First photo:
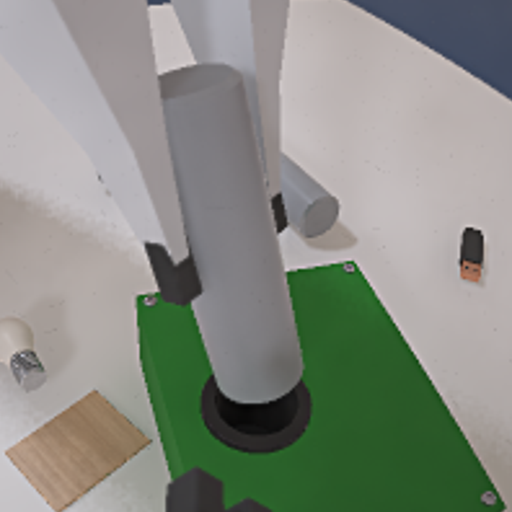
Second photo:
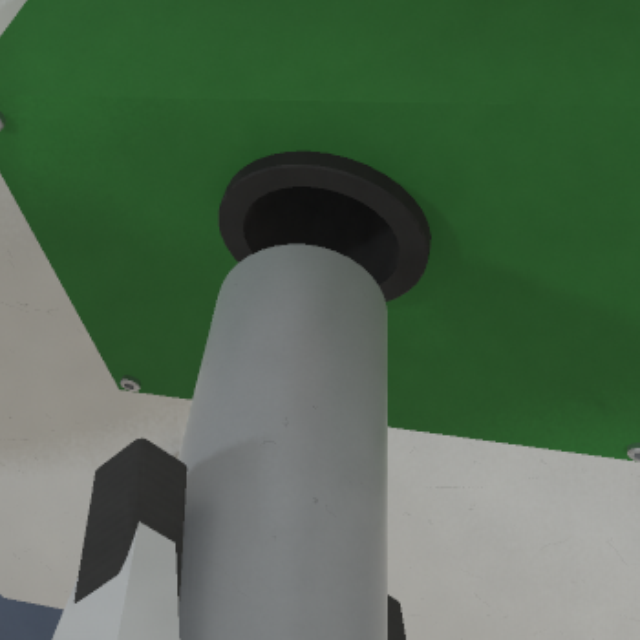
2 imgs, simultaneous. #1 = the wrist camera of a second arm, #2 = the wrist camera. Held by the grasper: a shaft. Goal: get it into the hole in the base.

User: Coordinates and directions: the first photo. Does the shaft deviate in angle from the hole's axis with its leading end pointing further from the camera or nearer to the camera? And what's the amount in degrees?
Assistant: 4° nearer
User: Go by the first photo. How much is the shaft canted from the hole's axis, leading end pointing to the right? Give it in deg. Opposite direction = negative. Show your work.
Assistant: Leading end at (260, 374)
50 mm back along its center line: (229, 254)
If it were straight, that would be at (277, 263)
The difference has a component of 49.4 px to the left
At about 3.49 px/mm, that's 49.4 / 3.49 = 14.2 mm
Its back end leans asin(14.2 / 50) = 16° that way, so its leading end points to the right
So: 16
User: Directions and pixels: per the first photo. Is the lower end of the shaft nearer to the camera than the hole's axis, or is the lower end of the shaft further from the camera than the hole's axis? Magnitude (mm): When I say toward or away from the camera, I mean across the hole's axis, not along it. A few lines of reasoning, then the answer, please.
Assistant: The first photo: leading end at (260, 374), hole at (256, 400)
The second photo: leading end at (302, 306), hole at (319, 243)
Let g be the gap along the axis, d the offset away from the first photo's camera, and s the offset to the right in the first photo
s ≈ 0.0 mm
In the first photo it looks 9.0 mm out along the axis: 0.6 g + 0.8 d = 9.0
In the second photo it looks 0.1 mm across the axis (right is positive): 0.99 d - 0.12 s = 0.1
Solving: g = 14.9 mm, d = 0.1 mm
So: 0.1 mm further
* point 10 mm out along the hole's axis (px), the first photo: (259, 383)
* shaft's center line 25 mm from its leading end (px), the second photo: (289, 409)
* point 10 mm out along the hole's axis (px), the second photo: (308, 284)
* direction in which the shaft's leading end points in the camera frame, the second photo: [0.13, -0.54, 0.83]
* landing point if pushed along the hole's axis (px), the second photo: (320, 243)
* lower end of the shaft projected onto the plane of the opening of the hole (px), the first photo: (256, 400)
